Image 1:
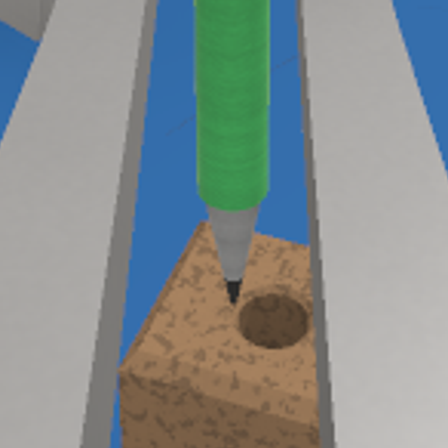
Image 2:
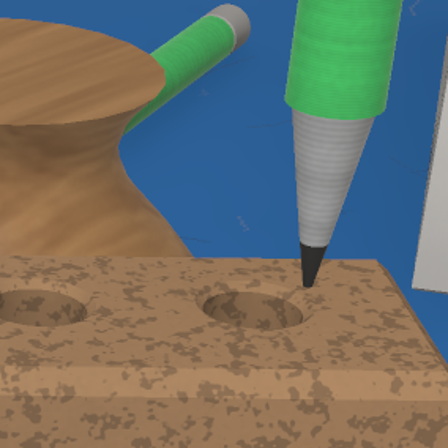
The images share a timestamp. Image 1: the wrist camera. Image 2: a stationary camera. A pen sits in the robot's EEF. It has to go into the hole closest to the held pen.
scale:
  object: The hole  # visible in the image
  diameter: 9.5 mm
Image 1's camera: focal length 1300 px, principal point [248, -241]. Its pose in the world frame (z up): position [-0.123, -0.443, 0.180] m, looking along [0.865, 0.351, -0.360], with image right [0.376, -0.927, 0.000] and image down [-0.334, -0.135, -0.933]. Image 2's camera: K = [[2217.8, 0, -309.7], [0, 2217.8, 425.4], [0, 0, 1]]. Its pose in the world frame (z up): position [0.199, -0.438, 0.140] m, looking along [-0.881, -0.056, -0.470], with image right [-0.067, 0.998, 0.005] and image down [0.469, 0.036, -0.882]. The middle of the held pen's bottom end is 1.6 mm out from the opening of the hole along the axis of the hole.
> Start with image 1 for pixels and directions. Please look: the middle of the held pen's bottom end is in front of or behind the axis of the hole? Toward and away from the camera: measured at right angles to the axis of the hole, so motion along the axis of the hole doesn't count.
behind

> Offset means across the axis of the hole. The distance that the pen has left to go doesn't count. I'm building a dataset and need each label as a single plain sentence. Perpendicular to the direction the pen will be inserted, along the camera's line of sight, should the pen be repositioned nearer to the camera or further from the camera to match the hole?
It should be repositioned nearer to the camera.

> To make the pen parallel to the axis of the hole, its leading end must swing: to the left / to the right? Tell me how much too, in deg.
0°

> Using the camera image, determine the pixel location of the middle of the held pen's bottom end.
[233, 302]

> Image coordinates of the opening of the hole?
[273, 315]

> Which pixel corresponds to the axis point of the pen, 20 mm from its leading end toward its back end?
[232, 177]

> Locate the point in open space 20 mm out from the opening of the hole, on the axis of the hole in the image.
[274, 191]

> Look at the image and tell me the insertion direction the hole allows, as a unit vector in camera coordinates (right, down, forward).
[0.00, 0.93, 0.36]

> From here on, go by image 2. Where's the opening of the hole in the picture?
[253, 304]

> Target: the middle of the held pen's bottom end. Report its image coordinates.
[307, 285]

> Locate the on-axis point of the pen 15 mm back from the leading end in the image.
[329, 138]

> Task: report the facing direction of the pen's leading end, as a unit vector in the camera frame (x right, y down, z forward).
[0.00, 0.88, 0.47]

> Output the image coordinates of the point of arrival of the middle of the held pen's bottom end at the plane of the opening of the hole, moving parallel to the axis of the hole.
[305, 300]

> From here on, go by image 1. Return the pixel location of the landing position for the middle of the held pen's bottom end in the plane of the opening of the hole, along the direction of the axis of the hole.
[233, 311]

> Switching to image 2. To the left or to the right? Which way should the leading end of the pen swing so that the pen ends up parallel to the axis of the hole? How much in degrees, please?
0°
